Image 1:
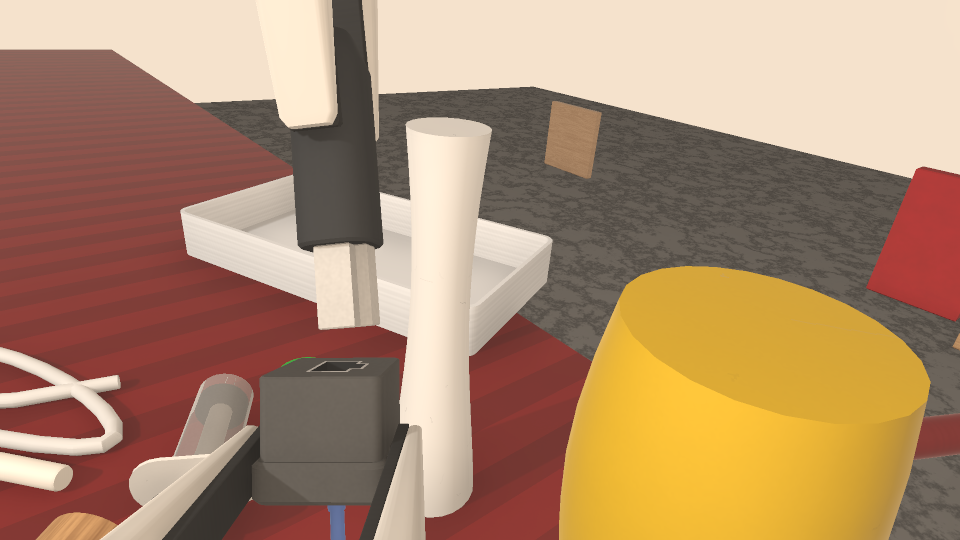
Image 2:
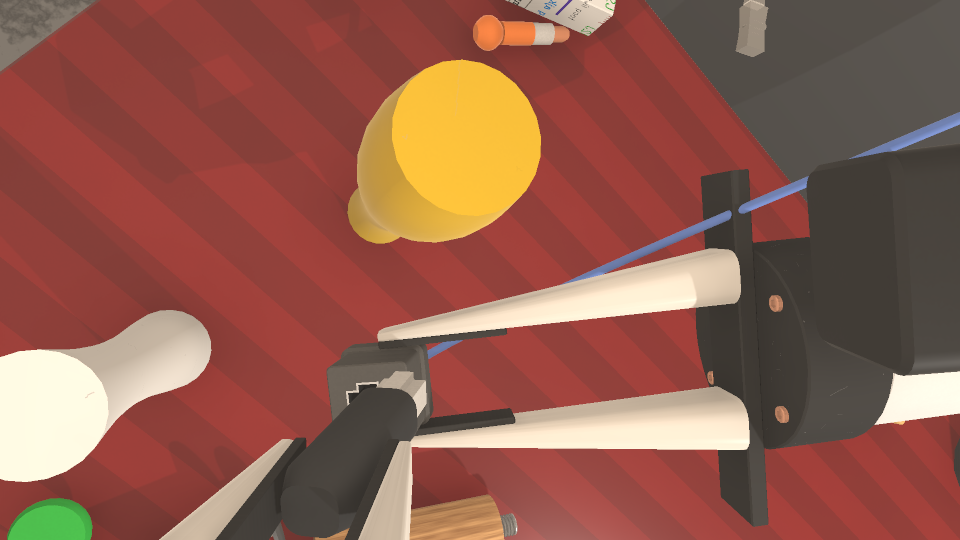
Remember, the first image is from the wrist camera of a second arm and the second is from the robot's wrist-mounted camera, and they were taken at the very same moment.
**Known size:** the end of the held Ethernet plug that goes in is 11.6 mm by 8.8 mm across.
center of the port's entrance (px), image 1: (335, 366)
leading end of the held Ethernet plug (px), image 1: (347, 327)
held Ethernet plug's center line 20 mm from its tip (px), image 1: (340, 221)
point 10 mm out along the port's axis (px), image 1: (335, 318)
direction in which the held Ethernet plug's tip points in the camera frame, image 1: [0.09, 0.99, -0.09]
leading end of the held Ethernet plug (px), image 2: (405, 390)
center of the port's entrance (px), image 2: (369, 403)
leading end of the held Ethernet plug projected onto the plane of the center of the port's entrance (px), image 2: (413, 380)
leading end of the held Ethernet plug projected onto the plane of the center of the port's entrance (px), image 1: (348, 378)
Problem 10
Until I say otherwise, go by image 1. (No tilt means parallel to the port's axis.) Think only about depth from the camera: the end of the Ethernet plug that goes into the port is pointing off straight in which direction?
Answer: Toward the camera
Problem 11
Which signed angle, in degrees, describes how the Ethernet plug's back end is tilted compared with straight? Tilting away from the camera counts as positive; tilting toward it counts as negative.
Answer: +6.1°
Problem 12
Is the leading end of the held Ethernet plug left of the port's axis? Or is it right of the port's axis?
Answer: right
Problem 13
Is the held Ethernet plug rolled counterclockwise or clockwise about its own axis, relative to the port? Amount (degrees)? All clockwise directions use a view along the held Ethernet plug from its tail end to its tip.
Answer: 4.9° clockwise
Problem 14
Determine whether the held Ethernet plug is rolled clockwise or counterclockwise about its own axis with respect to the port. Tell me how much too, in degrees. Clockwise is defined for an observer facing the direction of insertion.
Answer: 4.9° clockwise
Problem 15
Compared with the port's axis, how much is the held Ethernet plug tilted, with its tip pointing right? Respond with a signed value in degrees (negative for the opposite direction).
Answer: +3.5
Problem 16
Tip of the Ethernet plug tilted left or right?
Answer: Right
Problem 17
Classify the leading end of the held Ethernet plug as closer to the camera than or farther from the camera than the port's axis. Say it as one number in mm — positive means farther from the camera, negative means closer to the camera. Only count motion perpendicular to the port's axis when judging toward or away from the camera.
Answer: -14.8
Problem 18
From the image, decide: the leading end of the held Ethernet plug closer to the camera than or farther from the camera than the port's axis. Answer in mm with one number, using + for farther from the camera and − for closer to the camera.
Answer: -14.8
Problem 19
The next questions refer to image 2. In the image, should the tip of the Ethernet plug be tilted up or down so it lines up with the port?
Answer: down
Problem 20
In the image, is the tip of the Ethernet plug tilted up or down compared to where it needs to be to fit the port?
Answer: up
